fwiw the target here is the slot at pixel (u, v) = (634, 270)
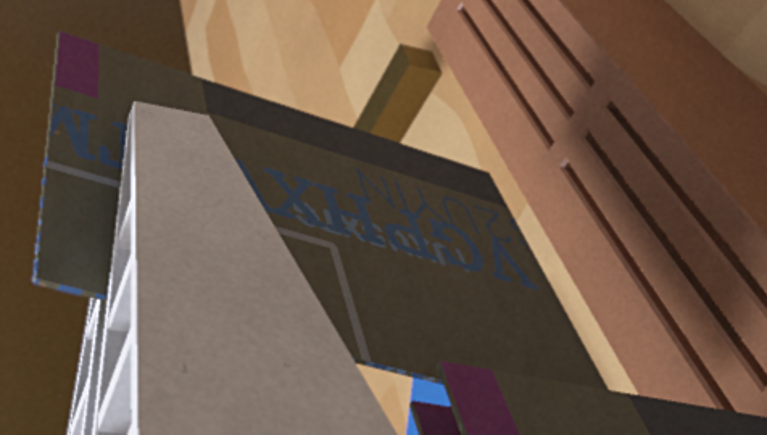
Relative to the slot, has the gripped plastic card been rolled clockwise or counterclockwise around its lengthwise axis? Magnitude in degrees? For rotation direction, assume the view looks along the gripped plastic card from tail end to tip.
0°
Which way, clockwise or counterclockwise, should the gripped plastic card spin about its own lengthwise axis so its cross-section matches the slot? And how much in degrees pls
0°
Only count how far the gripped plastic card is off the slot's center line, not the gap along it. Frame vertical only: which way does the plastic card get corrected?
Toward the top
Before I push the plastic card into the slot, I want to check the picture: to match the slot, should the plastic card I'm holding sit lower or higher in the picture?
higher
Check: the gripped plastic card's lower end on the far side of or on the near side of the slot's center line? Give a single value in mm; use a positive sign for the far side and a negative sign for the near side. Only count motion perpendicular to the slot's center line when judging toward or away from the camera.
3.5
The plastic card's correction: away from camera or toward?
Toward the camera.
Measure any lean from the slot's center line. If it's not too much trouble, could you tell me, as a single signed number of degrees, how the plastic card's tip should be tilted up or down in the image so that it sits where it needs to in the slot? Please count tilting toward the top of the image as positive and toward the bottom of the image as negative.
+4°
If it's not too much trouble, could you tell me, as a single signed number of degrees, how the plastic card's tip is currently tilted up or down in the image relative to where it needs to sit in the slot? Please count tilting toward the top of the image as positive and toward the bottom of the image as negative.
-4°
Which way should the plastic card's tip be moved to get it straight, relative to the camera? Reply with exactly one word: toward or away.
toward
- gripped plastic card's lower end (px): (547, 281)
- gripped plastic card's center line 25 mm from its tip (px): (419, 243)
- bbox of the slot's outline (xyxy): [563, 163, 731, 414]
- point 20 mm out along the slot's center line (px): (528, 248)
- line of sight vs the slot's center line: 49°
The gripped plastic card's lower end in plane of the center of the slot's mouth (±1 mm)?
no
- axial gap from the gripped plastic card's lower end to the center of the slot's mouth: 13.2 mm
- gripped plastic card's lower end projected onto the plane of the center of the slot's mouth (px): (615, 295)
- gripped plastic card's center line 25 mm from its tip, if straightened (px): (411, 254)
